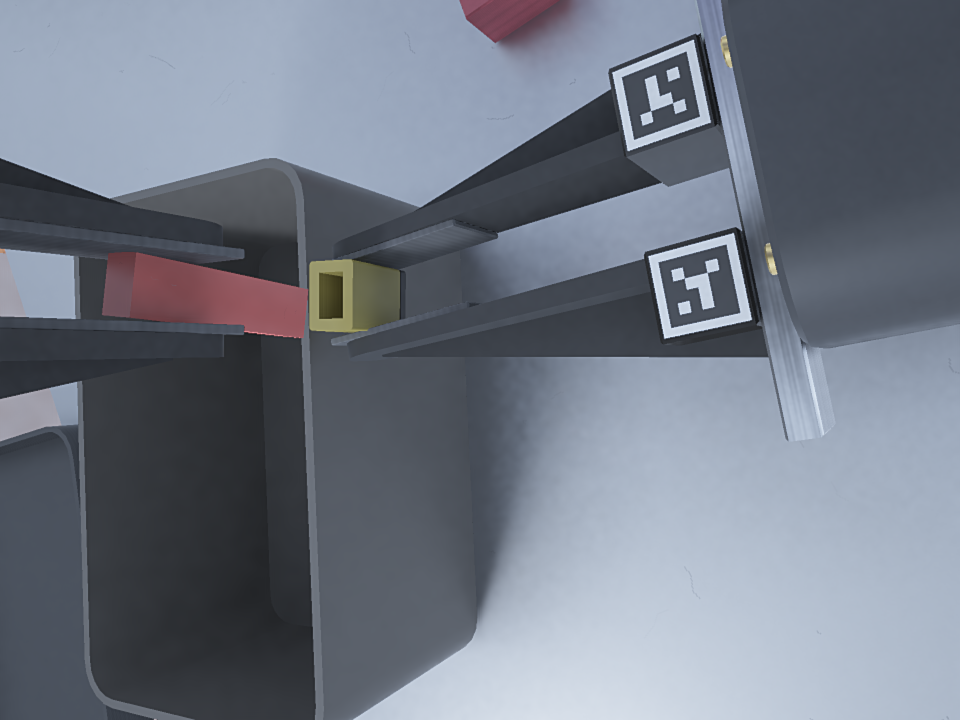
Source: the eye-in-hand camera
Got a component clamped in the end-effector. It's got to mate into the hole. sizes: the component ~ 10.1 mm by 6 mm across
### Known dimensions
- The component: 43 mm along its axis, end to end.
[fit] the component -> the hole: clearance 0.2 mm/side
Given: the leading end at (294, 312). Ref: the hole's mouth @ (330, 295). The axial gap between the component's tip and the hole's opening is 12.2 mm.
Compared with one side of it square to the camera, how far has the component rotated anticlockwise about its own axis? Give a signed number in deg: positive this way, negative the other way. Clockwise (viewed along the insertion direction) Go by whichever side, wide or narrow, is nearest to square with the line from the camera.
4

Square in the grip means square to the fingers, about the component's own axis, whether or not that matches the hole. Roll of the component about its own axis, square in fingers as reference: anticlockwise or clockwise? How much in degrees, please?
5° clockwise

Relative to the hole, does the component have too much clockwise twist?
Yes.

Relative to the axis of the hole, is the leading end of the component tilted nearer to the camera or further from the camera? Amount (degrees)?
1° nearer

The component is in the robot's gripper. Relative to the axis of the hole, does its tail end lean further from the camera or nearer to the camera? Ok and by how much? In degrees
1° further

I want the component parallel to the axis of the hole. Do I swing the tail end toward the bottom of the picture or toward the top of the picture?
Down

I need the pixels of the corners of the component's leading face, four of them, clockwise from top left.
(284, 288), (308, 289), (303, 338), (280, 335)

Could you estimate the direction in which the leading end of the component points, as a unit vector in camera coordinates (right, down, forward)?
[0.41, 0.05, 0.91]

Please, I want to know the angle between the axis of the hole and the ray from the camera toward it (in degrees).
35

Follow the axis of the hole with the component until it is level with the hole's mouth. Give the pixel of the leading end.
(328, 315)
